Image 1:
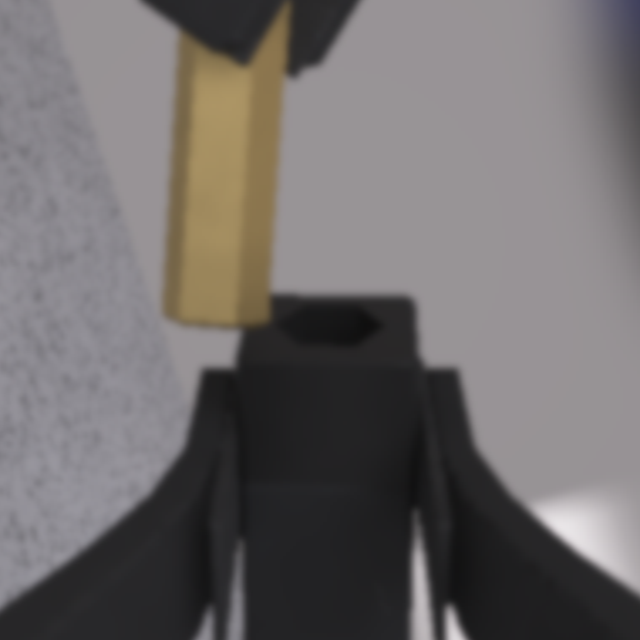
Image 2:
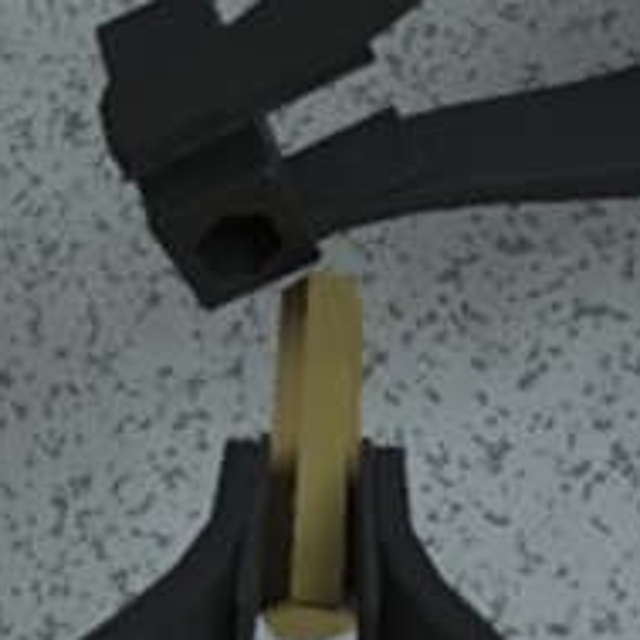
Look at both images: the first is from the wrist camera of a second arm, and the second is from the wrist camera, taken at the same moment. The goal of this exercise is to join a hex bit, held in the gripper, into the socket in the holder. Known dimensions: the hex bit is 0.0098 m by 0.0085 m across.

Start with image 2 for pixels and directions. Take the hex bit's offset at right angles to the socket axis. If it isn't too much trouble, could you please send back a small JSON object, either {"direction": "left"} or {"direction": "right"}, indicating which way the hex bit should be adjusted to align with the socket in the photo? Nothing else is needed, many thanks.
{"direction": "left"}
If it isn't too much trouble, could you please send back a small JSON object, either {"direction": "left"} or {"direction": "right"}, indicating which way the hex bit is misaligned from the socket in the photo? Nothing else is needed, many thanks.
{"direction": "right"}
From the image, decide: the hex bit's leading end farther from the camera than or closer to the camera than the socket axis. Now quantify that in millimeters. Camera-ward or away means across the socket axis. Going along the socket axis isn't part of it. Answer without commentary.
farther, 9.5 mm
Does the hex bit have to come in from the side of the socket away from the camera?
Yes
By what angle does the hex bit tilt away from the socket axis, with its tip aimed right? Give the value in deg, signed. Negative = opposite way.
18
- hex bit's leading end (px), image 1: (214, 323)
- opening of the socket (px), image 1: (329, 324)
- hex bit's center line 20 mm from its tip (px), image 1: (228, 101)
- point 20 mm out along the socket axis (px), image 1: (329, 121)
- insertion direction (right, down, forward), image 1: [0.00, 0.93, 0.36]
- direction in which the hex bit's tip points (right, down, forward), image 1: [-0.07, 1.00, 0.06]
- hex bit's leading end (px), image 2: (322, 293)
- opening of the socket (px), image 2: (239, 245)
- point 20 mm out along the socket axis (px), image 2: (284, 377)
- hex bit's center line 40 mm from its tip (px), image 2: (307, 606)
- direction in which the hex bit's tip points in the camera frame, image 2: [0.02, -0.78, 0.63]
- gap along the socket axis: 2.7 mm
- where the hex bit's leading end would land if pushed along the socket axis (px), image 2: (316, 277)
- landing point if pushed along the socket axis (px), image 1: (215, 350)
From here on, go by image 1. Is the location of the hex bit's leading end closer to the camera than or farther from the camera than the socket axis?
closer
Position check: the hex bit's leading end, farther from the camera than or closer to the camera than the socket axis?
closer
